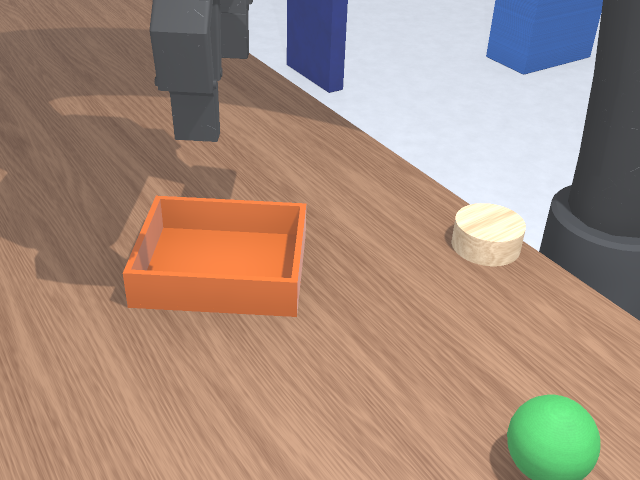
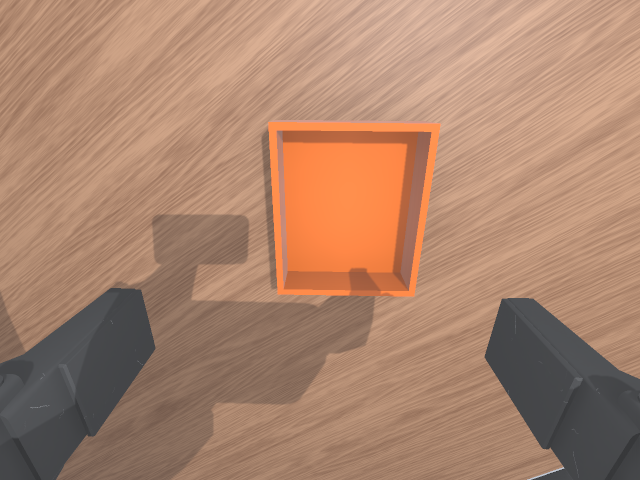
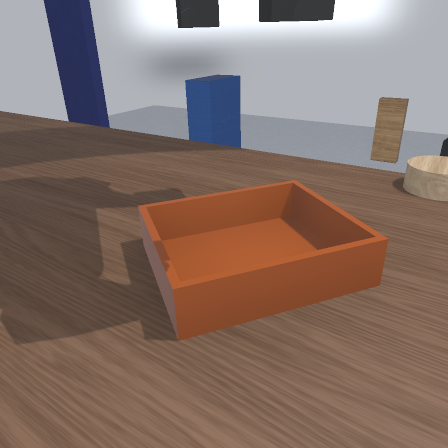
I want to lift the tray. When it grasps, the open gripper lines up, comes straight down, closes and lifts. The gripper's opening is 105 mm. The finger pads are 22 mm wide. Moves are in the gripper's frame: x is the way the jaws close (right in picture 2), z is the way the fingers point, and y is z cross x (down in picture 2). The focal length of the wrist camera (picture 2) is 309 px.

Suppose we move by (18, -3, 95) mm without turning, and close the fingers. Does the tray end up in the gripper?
Yes.

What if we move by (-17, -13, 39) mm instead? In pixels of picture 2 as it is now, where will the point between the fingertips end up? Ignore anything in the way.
(280, 235)

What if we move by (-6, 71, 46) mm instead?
(307, 375)

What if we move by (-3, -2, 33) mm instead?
(313, 266)

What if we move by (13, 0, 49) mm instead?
(350, 255)
